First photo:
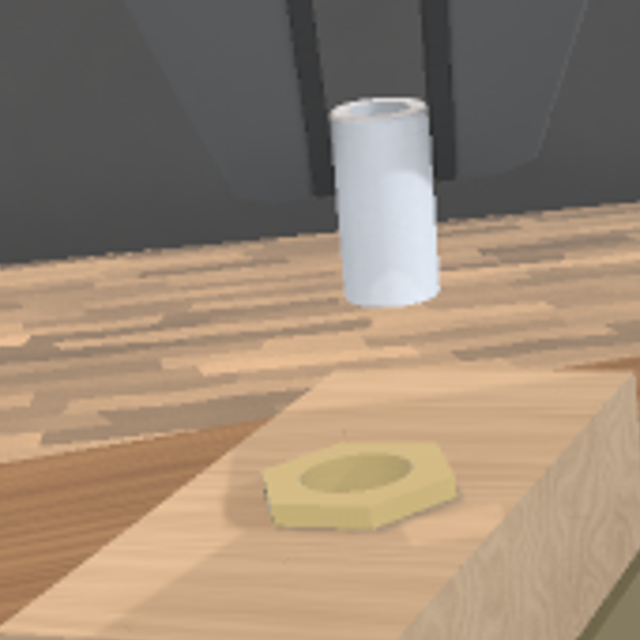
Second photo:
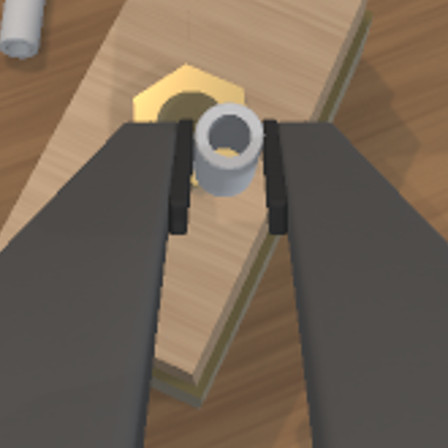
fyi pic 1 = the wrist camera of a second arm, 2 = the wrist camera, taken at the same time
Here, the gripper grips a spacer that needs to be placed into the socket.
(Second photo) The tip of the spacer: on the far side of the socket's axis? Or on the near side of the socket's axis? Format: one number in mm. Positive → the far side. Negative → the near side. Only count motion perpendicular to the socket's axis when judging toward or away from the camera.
-15
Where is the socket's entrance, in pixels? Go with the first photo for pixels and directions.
[355, 472]
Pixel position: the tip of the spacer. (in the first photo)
[392, 292]
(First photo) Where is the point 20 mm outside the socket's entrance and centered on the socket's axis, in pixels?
[330, 278]
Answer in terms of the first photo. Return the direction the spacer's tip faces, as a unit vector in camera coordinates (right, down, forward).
[0.09, 0.92, 0.38]
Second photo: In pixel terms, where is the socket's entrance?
[191, 123]
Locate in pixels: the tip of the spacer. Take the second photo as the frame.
[224, 167]
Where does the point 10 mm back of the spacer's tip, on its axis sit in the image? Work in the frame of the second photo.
[227, 149]
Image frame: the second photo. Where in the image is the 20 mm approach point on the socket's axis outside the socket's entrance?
[186, 75]
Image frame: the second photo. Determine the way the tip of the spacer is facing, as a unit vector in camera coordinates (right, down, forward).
[-0.04, 0.37, 0.93]
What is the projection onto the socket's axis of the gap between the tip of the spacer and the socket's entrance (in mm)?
21
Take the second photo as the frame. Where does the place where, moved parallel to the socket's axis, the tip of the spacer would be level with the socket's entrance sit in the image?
[224, 208]
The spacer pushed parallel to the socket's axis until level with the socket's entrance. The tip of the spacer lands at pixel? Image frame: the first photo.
[418, 514]
